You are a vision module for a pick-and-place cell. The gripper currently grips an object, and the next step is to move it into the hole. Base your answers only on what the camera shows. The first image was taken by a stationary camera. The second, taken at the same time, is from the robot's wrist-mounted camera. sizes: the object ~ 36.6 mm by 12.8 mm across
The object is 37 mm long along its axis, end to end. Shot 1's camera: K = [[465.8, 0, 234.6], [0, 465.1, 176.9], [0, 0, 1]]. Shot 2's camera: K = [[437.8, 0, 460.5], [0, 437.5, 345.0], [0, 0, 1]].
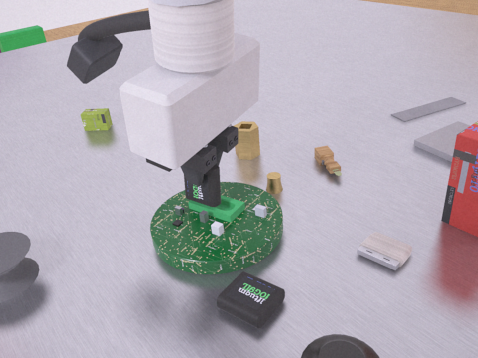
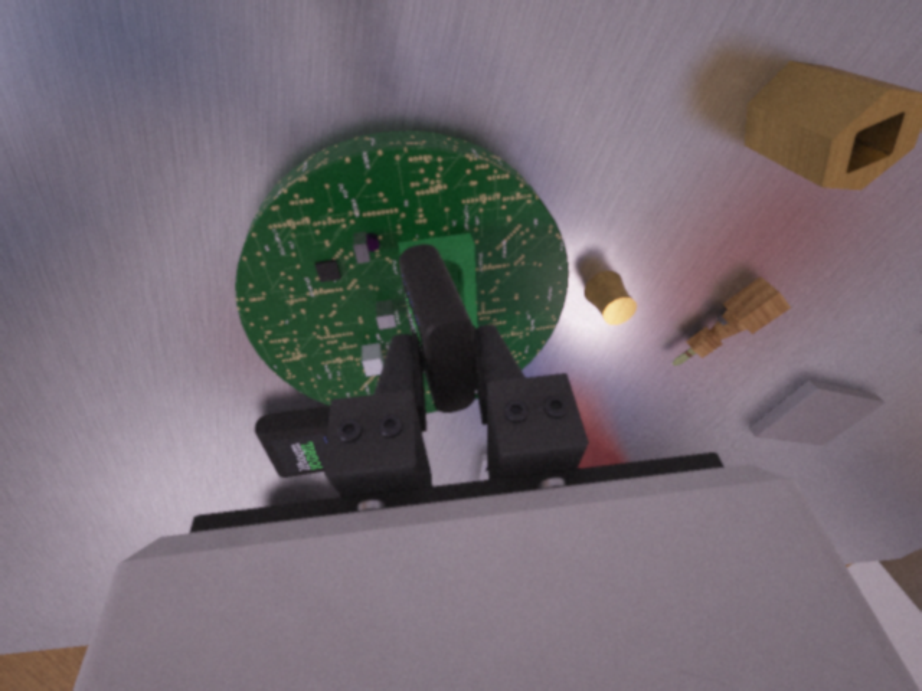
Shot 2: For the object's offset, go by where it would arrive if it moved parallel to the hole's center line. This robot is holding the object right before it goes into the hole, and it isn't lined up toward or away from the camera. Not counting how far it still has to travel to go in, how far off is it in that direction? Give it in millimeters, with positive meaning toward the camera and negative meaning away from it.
+10 mm
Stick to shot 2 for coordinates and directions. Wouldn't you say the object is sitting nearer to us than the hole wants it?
Yes
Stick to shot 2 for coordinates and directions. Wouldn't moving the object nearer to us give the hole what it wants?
No
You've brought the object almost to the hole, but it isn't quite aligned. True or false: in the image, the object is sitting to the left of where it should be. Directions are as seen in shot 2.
True
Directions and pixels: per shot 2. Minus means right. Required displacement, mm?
-5 mm
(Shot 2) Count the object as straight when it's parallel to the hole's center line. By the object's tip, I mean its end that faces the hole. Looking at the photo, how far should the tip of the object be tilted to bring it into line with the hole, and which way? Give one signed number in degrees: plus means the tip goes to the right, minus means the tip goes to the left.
6°
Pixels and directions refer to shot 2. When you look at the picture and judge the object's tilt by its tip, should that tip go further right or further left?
The tip should go further right.
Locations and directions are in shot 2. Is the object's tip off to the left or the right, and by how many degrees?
The left, 6°
